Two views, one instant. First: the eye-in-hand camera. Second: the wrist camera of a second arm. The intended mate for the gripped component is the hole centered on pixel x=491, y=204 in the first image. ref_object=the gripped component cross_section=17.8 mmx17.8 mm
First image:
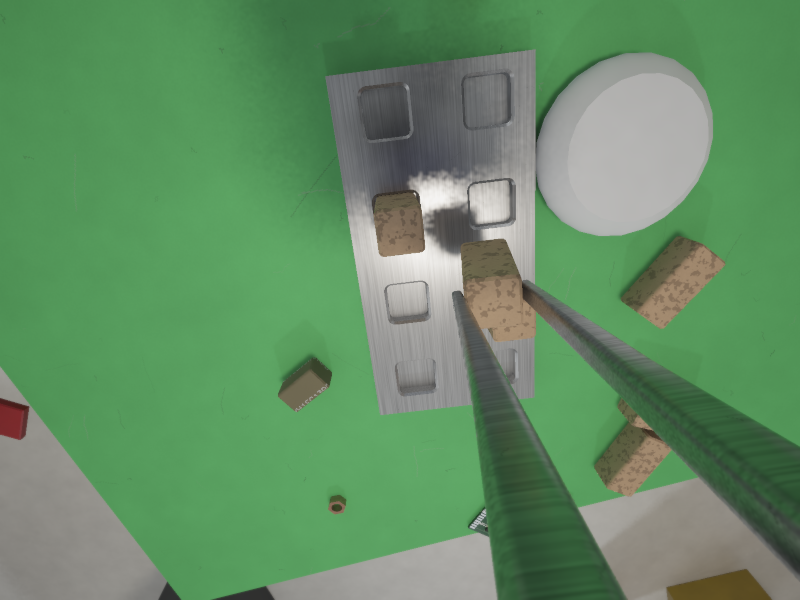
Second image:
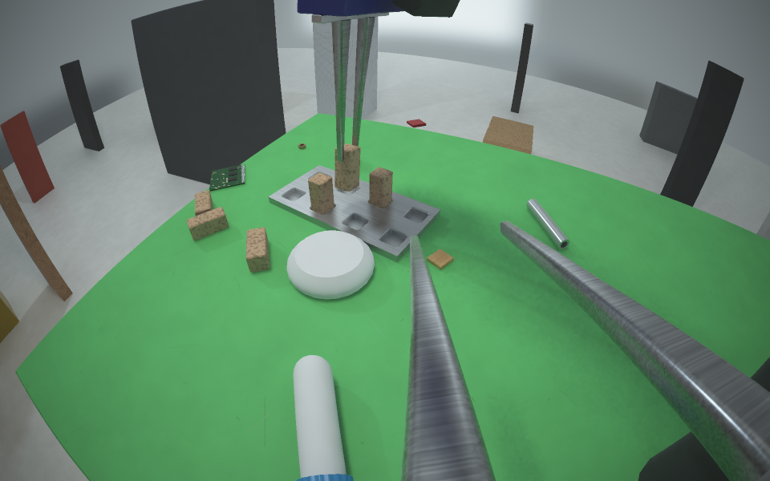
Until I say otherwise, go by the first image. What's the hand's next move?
Swing the gripped component's back end 8.0° right and 3.5° up in the image, pivoting on its tip. Twist it 2.6° clockwise, as seen from its back end. Shift the gripped component 8 mm right and 18 mm up in the image. Then guide it straight in.
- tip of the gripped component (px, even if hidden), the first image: (484, 261)
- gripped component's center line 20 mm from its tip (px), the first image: (488, 280)
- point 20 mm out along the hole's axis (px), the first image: (503, 212)
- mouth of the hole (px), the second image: (355, 221)
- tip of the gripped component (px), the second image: (346, 187)
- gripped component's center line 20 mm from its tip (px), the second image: (347, 167)
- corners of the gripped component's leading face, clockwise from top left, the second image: (335, 187), (345, 182), (358, 186), (348, 191)
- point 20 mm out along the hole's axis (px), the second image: (355, 203)
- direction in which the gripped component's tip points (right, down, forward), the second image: [-0.06, 0.84, 0.53]
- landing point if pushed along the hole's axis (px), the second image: (348, 210)
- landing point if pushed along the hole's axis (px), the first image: (471, 244)

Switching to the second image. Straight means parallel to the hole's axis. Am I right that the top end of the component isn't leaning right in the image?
No

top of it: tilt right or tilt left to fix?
left
